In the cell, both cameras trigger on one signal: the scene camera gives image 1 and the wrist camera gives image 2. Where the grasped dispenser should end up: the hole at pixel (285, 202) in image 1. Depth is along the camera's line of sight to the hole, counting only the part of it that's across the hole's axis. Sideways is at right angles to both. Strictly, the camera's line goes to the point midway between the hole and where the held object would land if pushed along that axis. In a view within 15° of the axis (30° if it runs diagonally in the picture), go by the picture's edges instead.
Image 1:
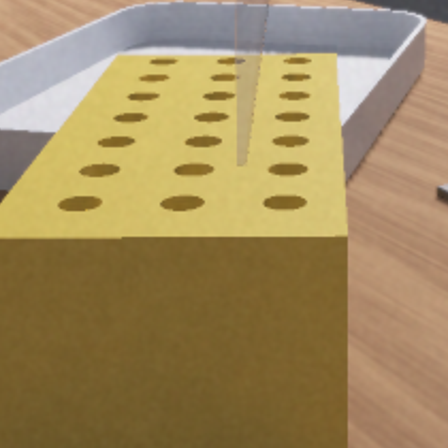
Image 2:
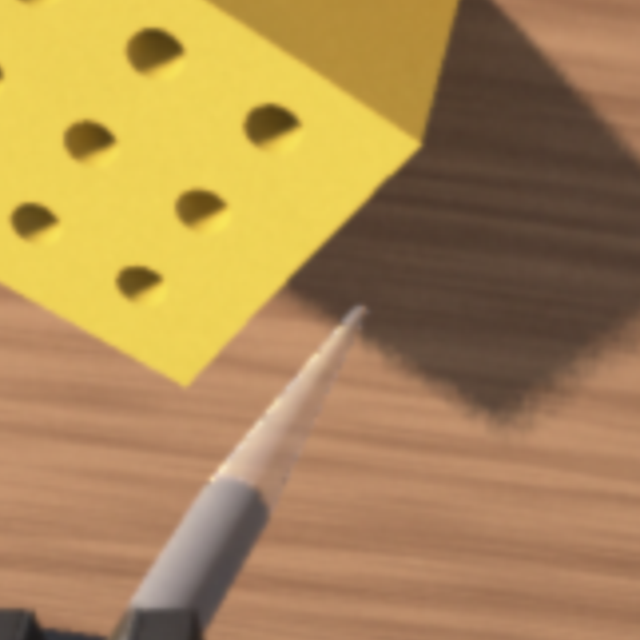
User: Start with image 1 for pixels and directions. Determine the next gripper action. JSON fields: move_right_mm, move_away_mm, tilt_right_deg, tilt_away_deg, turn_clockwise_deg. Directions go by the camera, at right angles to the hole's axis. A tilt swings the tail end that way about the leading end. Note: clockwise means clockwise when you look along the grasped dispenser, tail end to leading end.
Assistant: {"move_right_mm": 8.1, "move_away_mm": 24.1, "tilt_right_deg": -5, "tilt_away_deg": -14, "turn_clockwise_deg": 0}

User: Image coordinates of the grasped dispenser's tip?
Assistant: (241, 164)

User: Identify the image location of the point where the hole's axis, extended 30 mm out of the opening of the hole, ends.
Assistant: (282, 58)

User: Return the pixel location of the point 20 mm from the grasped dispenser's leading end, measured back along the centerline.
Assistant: (249, 52)

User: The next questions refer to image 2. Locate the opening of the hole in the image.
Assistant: (273, 128)

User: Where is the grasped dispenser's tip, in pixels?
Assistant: (361, 310)

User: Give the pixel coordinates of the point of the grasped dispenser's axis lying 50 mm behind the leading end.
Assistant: (230, 514)

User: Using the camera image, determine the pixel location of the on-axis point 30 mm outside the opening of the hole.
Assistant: (223, 259)

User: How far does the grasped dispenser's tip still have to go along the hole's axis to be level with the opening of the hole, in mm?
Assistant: 16.4 mm

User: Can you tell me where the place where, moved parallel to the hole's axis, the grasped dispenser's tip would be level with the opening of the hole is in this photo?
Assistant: (379, 240)

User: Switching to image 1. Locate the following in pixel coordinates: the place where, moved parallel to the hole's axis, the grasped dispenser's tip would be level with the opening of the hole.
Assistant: (244, 250)
